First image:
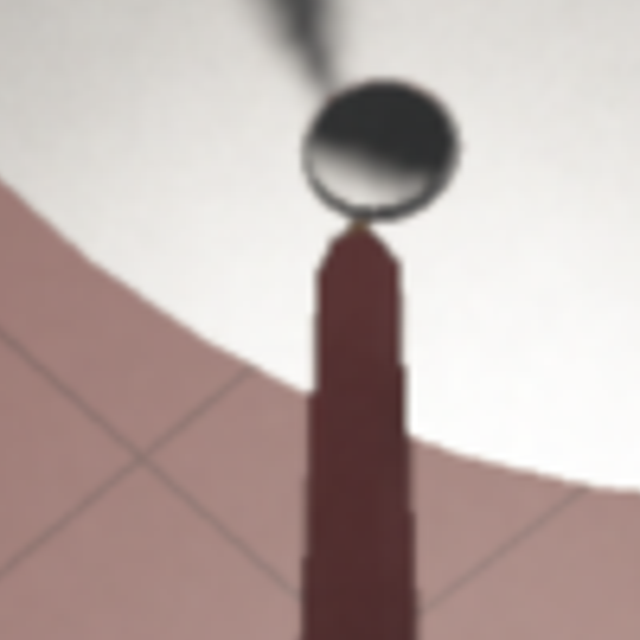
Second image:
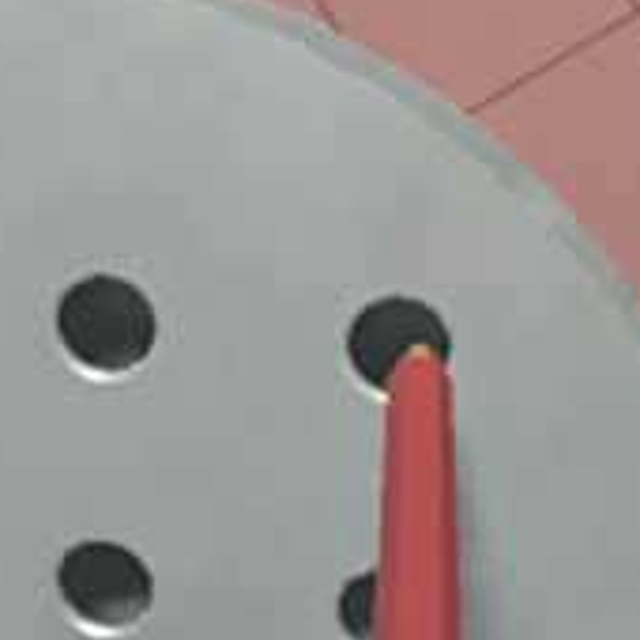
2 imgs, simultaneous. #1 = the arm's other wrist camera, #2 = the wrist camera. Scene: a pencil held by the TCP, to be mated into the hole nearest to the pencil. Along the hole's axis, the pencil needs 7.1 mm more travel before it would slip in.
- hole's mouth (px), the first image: (381, 151)
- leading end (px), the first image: (358, 220)
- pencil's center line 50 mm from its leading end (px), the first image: (358, 466)
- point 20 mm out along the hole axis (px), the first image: (403, 247)
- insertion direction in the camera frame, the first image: [-0.08, -0.48, 0.87]
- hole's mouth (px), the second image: (397, 349)
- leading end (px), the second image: (419, 344)
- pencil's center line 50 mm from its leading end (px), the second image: (418, 533)
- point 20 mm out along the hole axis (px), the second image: (383, 399)
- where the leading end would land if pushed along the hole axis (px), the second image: (423, 328)
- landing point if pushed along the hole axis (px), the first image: (351, 187)
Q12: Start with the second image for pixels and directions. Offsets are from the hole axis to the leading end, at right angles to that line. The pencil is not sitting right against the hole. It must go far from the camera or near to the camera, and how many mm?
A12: Far from the camera, by 3.8 mm.
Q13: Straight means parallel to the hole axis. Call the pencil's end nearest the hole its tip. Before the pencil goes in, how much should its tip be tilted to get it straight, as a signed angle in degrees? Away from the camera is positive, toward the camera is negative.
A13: +4°
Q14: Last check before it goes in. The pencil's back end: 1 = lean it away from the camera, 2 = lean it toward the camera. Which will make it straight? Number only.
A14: 2
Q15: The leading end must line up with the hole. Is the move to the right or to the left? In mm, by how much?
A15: left, 2.6 mm
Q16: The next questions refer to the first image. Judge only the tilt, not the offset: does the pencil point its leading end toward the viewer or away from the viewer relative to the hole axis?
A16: away
